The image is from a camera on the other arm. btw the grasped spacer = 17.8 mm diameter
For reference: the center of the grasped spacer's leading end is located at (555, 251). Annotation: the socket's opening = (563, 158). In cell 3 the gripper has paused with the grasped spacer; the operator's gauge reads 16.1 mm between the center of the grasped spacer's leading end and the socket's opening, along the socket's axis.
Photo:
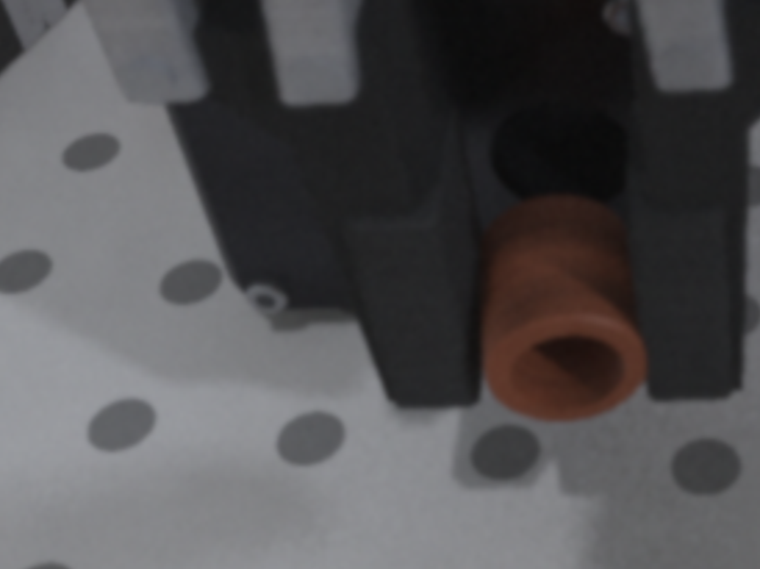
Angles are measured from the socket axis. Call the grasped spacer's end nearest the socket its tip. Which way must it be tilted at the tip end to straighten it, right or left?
right
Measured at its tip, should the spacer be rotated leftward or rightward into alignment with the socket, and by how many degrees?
Rightward, 8°
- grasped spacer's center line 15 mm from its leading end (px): (565, 348)
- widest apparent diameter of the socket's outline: 149 px
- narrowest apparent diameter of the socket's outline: 109 px
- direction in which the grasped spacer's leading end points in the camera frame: [-0.15, -0.70, 0.70]
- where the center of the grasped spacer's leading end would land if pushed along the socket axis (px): (564, 158)
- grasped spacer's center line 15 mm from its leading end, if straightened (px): (545, 349)
